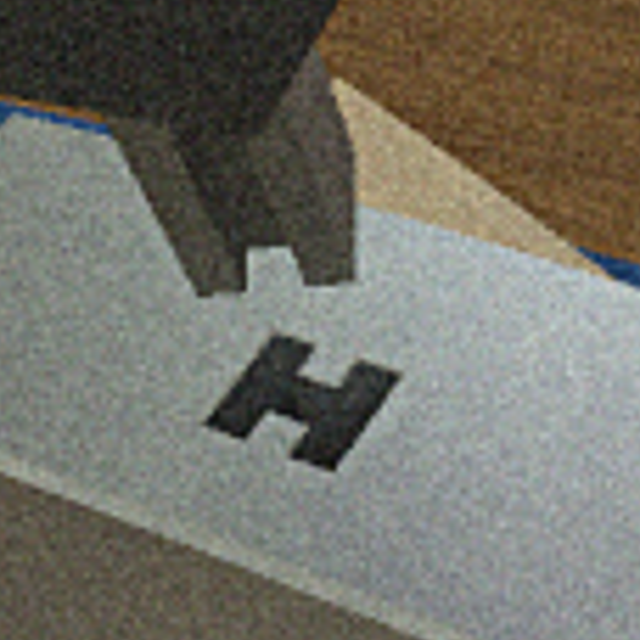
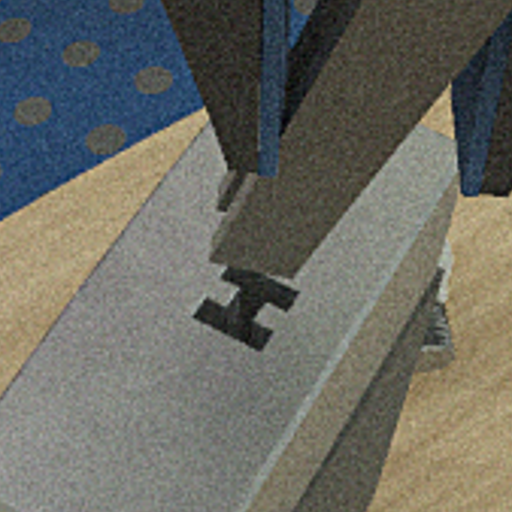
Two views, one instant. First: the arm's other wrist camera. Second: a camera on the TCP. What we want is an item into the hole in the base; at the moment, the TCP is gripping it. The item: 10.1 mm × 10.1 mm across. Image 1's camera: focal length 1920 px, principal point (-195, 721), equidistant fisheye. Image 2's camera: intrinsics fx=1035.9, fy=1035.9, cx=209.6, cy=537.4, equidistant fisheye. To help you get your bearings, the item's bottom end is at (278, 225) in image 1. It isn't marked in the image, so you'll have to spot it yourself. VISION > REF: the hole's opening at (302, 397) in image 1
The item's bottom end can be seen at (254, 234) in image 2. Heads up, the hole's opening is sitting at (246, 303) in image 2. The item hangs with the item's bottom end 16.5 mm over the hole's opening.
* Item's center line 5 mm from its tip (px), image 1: (259, 181)
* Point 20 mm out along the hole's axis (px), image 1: (269, 171)
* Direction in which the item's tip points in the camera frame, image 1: [0.43, 0.33, 0.84]
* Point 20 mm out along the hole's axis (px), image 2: (244, 218)
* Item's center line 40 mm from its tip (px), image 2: (378, 45)
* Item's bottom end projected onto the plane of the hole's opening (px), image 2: (255, 302)
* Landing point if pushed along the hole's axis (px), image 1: (304, 408)
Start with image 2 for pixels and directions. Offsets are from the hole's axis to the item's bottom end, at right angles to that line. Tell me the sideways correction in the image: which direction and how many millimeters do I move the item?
Left, 1.2 mm
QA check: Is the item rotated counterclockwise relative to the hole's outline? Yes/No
Yes
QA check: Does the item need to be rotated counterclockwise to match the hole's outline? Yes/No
No
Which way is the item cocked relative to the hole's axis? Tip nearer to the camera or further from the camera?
Further
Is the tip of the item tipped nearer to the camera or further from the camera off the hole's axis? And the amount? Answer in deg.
Further, 8°
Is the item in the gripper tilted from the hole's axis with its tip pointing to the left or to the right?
Left
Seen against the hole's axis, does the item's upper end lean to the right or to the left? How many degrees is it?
Right, 16°
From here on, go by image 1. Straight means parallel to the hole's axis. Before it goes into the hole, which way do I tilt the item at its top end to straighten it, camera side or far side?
Far side
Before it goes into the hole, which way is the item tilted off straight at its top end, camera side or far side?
Camera side
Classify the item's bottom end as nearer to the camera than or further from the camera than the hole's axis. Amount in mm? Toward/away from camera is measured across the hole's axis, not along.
Nearer, 1.2 mm
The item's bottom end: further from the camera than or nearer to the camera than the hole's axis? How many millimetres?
Nearer, 1.2 mm
